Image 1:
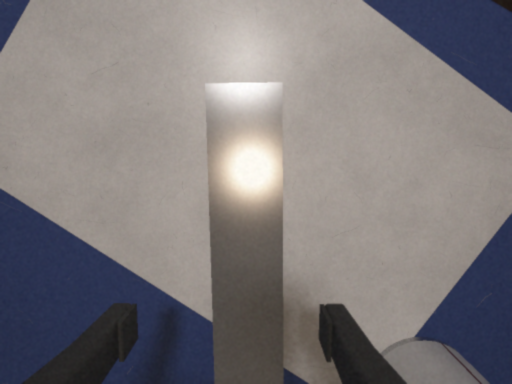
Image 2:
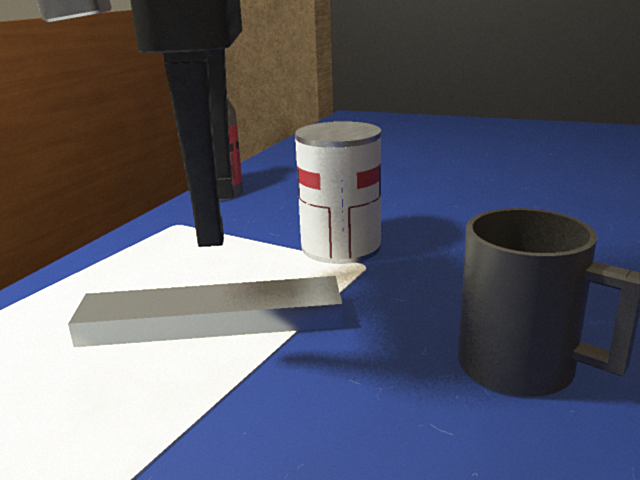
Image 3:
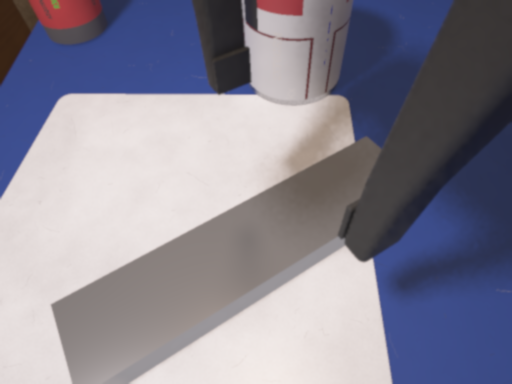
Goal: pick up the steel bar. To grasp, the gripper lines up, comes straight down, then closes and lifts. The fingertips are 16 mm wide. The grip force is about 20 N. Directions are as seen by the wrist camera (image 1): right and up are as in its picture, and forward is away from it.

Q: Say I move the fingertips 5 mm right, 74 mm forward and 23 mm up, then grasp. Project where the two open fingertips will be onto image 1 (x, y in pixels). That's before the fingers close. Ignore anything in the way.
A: (187, 238) and (304, 239)

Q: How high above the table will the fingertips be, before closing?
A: 8 mm

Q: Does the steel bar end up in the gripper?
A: Yes.

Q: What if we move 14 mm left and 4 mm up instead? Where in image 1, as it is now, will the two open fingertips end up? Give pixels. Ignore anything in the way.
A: (104, 310) and (285, 310)

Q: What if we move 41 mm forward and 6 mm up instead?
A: (165, 279) and (304, 280)
